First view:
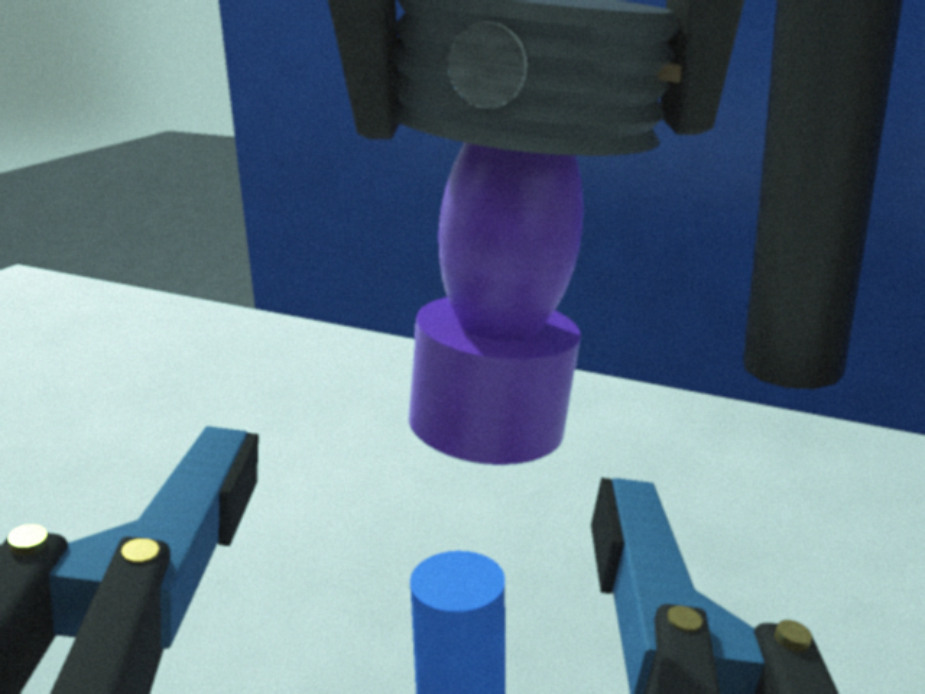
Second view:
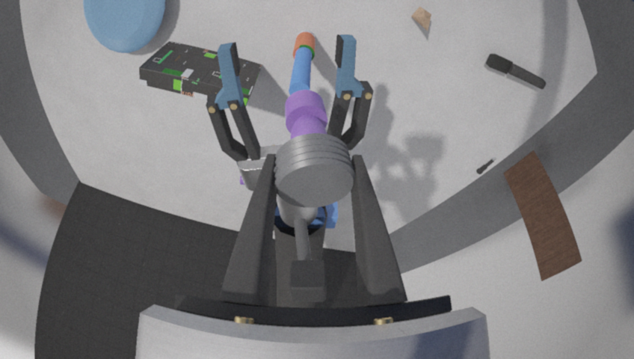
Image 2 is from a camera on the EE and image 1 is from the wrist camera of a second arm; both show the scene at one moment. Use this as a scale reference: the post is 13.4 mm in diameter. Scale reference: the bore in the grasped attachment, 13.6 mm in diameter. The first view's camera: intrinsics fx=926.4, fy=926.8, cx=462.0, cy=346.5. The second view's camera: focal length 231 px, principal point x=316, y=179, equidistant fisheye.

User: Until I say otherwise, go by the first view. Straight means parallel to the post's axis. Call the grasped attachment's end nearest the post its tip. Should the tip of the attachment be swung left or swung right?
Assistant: It should be swung right.
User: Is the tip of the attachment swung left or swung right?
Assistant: It's swung left.
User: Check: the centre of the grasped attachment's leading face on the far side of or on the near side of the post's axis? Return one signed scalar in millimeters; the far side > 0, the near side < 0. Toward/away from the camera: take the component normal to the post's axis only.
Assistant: 4
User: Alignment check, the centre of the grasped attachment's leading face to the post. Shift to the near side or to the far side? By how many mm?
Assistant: Near side, 4 mm
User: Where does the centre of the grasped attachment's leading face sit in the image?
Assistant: x=485, y=425
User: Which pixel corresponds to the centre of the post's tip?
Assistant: x=457, y=579
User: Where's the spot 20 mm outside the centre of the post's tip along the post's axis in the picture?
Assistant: x=453, y=455
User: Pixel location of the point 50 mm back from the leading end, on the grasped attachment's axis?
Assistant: x=534, y=35
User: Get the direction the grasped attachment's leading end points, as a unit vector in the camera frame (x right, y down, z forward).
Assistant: [-0.10, 0.91, 0.40]
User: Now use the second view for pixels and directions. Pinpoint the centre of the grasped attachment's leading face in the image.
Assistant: x=304, y=105
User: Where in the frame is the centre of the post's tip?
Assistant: x=299, y=91
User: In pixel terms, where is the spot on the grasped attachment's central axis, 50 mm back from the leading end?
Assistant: x=314, y=179
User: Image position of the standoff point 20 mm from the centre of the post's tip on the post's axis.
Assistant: x=297, y=110
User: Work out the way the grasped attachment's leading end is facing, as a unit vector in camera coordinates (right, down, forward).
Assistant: [-0.12, -0.80, 0.59]
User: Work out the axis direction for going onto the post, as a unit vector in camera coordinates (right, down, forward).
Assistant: [0.00, -0.81, 0.59]
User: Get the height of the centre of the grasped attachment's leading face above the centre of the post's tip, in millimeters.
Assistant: 22 mm
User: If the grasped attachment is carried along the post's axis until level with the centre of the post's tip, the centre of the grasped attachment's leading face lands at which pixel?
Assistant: x=305, y=85
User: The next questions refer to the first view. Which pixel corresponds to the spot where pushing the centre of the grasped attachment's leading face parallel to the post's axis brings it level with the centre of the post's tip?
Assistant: x=487, y=559
